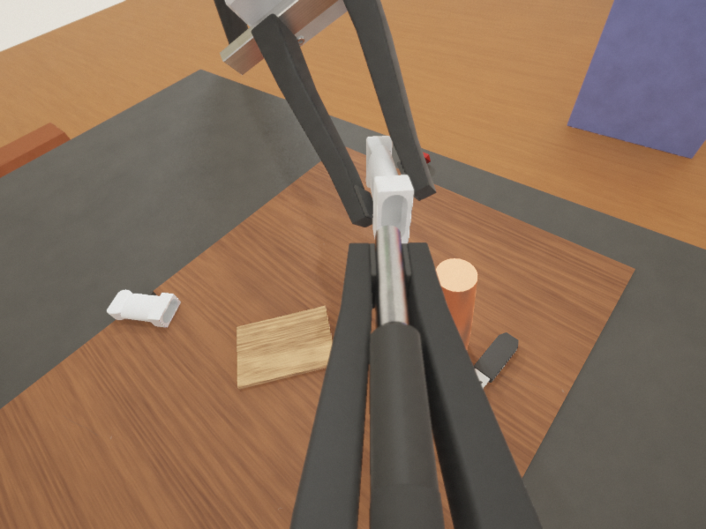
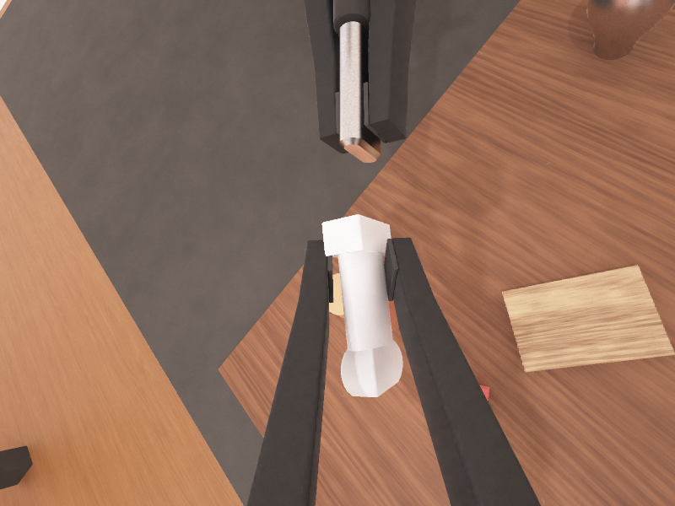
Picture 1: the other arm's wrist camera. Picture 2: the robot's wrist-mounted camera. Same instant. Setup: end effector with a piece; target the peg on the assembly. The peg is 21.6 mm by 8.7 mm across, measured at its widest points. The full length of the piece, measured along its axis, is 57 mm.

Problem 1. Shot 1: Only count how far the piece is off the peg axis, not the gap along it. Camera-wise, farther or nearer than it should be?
Farther

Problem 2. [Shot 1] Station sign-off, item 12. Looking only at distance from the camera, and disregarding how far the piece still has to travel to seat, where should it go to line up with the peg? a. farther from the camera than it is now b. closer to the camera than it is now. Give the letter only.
b

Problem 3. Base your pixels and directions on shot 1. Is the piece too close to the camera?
No.

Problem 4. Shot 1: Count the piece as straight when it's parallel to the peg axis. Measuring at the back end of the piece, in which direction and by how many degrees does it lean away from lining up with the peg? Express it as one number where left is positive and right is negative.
+6°

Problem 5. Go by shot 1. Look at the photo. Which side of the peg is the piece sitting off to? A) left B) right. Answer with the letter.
B
